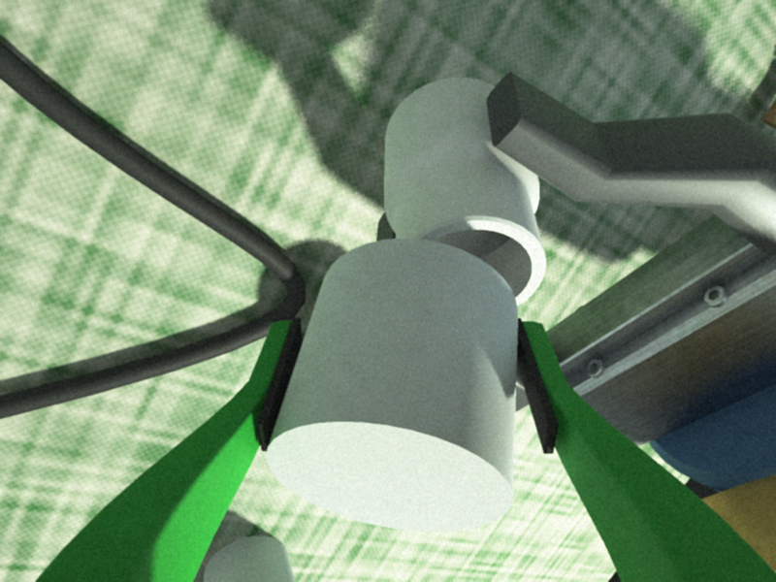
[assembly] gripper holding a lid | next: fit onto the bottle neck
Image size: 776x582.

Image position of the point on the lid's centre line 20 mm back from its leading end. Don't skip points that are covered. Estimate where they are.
(399, 410)
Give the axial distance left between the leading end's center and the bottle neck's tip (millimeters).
9
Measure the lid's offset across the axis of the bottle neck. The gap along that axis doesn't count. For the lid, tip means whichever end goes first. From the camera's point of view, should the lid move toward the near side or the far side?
Toward the far side.
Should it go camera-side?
No.
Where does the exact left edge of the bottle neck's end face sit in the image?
(399, 281)
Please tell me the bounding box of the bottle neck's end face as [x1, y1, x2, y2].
[398, 220, 542, 320]
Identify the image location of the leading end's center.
(417, 309)
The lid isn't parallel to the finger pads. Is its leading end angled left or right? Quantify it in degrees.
9° right
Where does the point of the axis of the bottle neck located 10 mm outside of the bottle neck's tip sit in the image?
(475, 317)
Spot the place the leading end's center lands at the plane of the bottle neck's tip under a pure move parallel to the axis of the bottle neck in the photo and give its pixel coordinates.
(416, 272)
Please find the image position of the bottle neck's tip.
(470, 275)
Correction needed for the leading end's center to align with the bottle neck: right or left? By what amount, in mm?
10 mm right
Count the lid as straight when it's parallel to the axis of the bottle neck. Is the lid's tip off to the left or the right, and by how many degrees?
The right, 9°
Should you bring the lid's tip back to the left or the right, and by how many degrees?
The left, 9°
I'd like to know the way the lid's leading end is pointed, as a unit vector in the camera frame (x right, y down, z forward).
[0.17, -0.74, 0.65]
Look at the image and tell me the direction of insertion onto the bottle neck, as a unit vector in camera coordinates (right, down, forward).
[0.01, -0.74, 0.67]
